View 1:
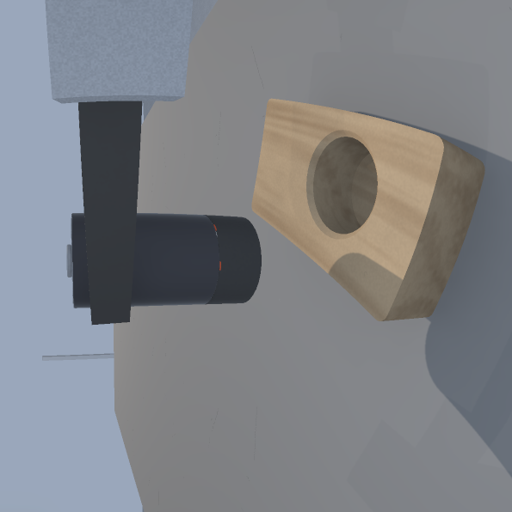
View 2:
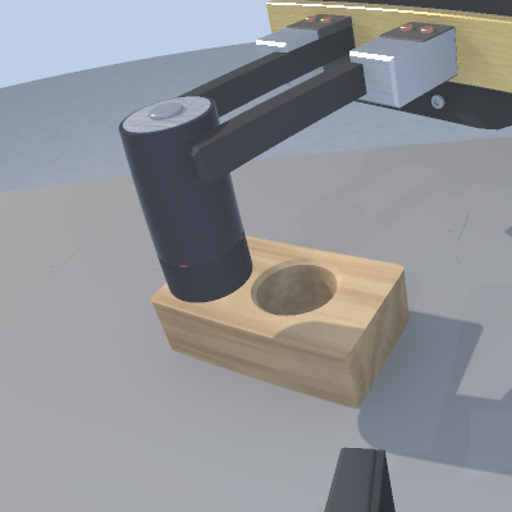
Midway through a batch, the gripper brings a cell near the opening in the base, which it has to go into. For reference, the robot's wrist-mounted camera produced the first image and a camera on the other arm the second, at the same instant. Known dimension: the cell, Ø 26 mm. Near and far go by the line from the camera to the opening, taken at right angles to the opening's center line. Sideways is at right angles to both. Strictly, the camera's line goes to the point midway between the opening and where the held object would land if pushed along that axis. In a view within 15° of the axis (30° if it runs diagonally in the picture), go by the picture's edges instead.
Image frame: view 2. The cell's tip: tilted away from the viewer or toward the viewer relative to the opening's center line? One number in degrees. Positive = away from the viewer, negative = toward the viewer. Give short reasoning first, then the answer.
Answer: If it were straight, the cell would be seen about 57° from end-on
It's seen about 57° from end-on
Its back end leans 57 - 57 = 0°
Final answer: 0

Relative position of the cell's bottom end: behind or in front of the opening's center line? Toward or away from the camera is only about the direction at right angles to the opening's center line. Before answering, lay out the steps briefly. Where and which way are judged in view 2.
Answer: View 2: tip at [210, 275], opening at [295, 285]
View 1: tip at [240, 260], opening at [338, 184]
Let g be the gap along the axis, d the offset away from view 2's camera, and s the offset to the right in view 2
s ≈ -25.3 mm
In view 2 it looks 8.1 mm out along the axis: 0.81 g + 0.59 d + 0.05 s = 8.1
In view 1 it looks 27.1 mm across the axis (down is positive): -0.84 d - 0.54 s = 27.1
Solving: g = 23.2 mm, d = -16.0 mm
Final answer: in front
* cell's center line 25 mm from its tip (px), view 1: [161, 259]
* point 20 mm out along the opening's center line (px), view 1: [282, 174]
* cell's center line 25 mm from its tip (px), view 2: [188, 200]
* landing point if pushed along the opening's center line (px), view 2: [230, 334]
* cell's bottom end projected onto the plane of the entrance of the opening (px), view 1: [301, 261]

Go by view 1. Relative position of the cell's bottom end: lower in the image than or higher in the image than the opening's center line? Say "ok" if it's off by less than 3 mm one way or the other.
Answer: lower

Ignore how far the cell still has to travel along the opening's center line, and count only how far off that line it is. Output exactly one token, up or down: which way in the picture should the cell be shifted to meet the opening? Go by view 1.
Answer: up
